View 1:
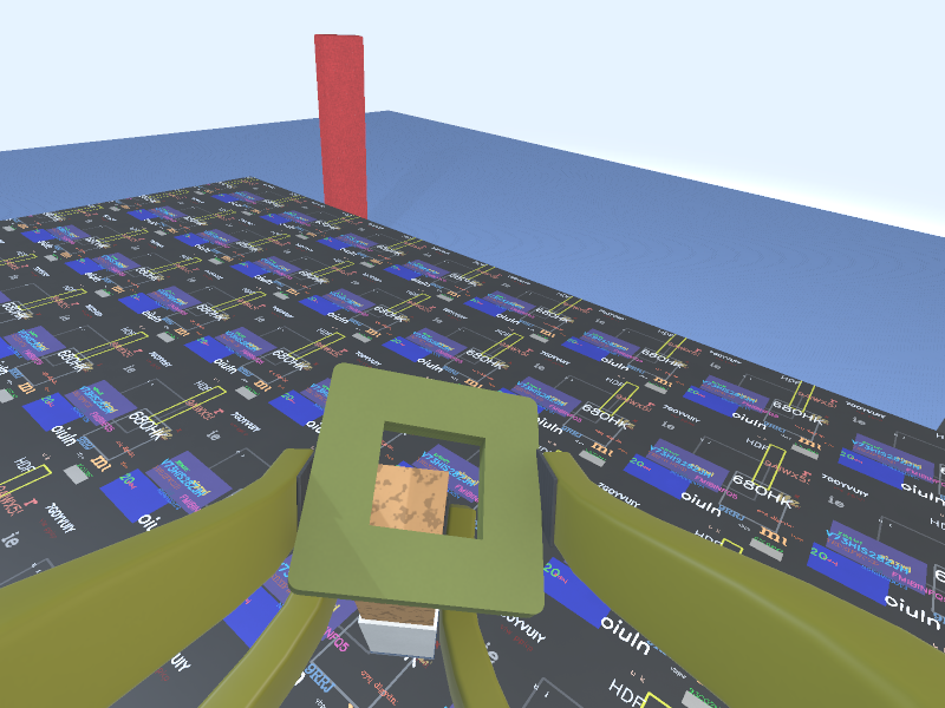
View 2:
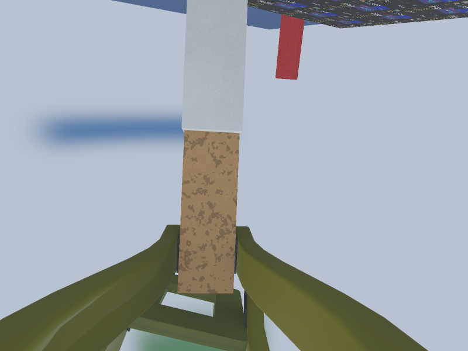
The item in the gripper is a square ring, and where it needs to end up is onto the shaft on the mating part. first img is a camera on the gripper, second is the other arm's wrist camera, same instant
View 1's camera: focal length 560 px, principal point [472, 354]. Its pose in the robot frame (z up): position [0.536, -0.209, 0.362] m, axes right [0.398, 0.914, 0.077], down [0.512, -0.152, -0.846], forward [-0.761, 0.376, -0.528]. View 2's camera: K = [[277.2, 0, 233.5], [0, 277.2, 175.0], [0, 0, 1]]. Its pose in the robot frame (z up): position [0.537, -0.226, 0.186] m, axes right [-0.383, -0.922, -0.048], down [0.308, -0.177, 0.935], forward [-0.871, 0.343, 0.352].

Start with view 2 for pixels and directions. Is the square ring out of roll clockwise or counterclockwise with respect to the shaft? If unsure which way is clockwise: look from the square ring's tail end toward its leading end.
Counterclockwise

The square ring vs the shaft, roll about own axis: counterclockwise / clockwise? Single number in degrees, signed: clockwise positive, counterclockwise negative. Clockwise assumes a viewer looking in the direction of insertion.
-3

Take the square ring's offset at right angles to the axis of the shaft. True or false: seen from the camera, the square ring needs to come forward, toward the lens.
True

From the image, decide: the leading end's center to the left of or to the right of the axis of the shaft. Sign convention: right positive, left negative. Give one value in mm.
-6.3

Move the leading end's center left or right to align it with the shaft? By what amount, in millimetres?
Right, 6.3 mm

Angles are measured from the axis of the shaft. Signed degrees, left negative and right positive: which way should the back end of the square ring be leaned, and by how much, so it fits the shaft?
+12°

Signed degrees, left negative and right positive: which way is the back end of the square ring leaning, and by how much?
-12°

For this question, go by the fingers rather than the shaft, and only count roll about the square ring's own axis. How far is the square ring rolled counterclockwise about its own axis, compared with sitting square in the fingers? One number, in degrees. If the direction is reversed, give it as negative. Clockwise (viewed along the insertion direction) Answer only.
-3

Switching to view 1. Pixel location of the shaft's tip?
[395, 511]

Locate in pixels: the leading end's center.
[427, 485]

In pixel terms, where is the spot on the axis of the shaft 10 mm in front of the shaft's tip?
[393, 493]

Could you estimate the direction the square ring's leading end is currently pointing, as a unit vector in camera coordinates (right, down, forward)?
[-0.28, 0.55, 0.78]

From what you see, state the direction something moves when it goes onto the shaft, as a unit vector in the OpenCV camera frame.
[-0.07, 0.59, 0.80]

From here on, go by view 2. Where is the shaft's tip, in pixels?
[206, 282]

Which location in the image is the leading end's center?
[190, 298]

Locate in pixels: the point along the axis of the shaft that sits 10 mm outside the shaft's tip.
[205, 307]

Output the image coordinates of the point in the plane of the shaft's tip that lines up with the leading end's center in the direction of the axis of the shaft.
[190, 279]

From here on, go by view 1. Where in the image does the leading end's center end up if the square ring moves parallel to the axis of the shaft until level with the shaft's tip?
[427, 500]
